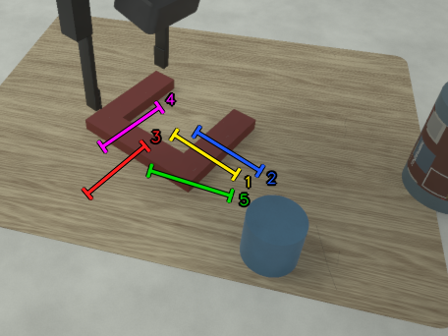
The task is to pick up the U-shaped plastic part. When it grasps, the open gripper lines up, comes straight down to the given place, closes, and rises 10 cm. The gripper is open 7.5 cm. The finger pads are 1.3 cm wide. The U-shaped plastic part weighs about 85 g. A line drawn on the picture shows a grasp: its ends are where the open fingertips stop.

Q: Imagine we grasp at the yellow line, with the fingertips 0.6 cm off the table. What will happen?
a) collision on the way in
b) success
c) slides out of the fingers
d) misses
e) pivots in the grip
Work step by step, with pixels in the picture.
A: Open fingertips: (174, 134) and (236, 174)
Way in: clear.
The fingers overlap it by 0.6 cm from their tips.
Width at the pads: 2.6 cm
Once gripped, the pads press on it head-on.
Weight: about 85 g
Center of mass: (163, 130), 5.2 cm horizontally from the middle of where it's gripped
The pads can hold that.
Answer: b
